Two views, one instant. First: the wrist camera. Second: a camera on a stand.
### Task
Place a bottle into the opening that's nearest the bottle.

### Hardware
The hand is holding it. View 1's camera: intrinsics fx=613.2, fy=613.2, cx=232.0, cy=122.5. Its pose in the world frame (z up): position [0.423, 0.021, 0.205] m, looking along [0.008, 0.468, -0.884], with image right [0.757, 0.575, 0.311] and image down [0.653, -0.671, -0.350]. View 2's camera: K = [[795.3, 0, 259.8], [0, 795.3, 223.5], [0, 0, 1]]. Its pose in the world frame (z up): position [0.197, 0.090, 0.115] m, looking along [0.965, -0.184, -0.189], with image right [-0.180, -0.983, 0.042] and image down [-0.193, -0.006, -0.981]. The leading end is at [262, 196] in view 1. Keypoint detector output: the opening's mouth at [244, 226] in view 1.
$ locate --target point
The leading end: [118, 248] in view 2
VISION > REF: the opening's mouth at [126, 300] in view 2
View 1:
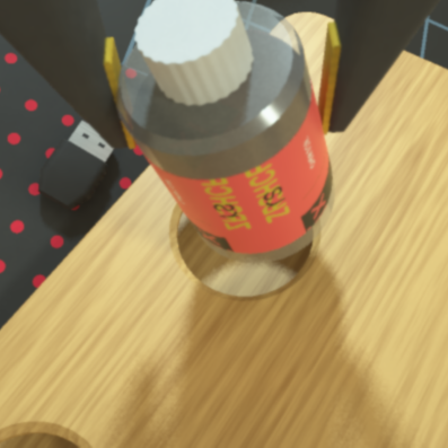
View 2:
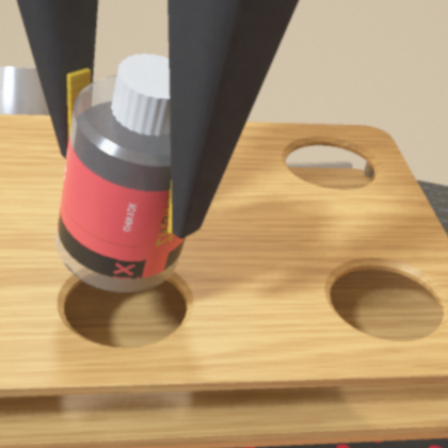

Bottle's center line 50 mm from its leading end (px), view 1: [210, 78]
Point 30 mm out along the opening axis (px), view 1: [242, 171]
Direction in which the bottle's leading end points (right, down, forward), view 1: [0.25, 0.56, 0.79]
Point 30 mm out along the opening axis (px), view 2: [127, 224]
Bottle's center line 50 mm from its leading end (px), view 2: [145, 124]
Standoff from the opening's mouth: 17.5 mm
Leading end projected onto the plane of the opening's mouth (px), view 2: [117, 291]
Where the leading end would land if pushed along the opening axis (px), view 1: [262, 227]
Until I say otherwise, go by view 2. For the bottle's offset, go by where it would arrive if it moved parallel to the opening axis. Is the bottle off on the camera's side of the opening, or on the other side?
the other side
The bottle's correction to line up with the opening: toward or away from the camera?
Toward
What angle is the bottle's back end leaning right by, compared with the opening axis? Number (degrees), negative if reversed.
8
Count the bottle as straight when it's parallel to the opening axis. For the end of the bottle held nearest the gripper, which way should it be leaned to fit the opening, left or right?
left
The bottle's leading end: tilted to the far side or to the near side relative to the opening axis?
Far side
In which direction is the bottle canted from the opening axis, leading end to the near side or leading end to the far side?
Far side
